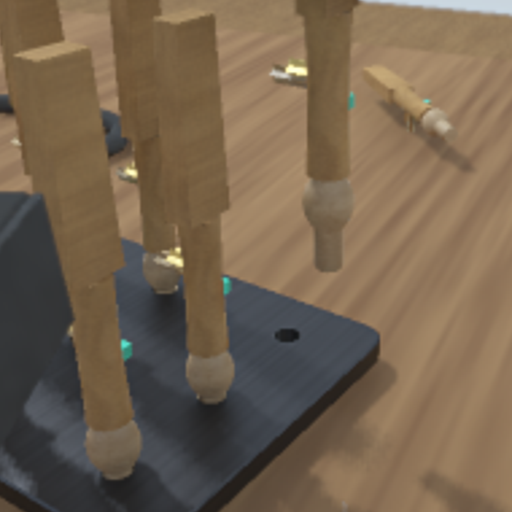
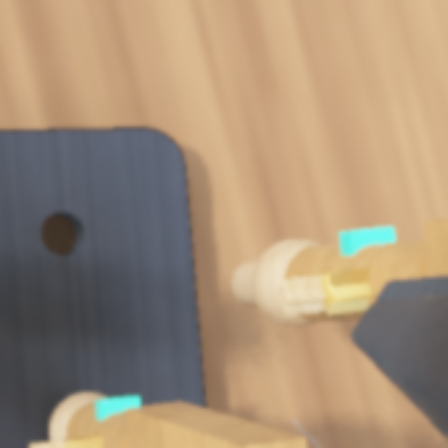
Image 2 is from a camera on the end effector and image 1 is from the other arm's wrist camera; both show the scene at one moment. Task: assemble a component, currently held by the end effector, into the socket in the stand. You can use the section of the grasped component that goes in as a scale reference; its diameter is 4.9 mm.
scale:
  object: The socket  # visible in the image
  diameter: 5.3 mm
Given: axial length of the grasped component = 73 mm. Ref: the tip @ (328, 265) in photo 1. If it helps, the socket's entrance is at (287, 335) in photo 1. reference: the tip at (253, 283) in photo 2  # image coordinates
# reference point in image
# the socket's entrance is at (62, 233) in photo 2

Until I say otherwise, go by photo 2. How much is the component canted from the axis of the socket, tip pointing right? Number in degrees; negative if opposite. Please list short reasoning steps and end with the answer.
Tip at (253, 283)
30 mm back along its center line: (382, 282)
If it were straight, that would be at (379, 269)
The difference has a component of 3.0 px right
At about 10.97 px/mm, that's 3.0 / 10.97 = 0.3 mm
Its rear end leans asin(0.3 / 30) = 1° that way, so its tip points left
Answer: -1

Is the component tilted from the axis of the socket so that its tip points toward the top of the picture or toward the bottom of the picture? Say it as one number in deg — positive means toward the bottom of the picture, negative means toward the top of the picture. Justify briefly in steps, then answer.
Tip at (253, 283)
30 mm back along its center line: (382, 282)
If it were straight, that would be at (379, 269)
The difference has a component of 13.0 px toward the bottom of the picture
At about 12.23 px/mm, that's 13.0 / 12.23 = 1.1 mm
Its rear end leans asin(1.1 / 30) = 2° that way, so its tip points toward the top of the picture
Answer: -2

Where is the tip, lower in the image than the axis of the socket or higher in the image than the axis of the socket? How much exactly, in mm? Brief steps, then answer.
Tip at (253, 283), socket at (62, 233)
Gap along the axis ≈ 24.1 mm
Pushed straight in, it lands at (186, 291)
Its miss has a component of 54.6 px toward the bottom of the picture
Scale that way ≈ 8.14 px/mm
Offset = 54.6 / 8.14 = 6.7 mm
Answer: Lower, 6.7 mm
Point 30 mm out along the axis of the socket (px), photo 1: (285, 197)
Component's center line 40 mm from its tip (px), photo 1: (328, 25)
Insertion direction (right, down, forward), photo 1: [-0.01, 0.86, 0.51]
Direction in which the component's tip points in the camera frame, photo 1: [0.01, 0.84, 0.54]
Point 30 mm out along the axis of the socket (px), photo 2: (122, 208)
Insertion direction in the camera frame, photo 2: [-0.39, 0.04, 0.92]
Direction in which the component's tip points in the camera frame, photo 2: [-0.40, 0.01, 0.92]
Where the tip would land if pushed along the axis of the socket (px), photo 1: (327, 380)
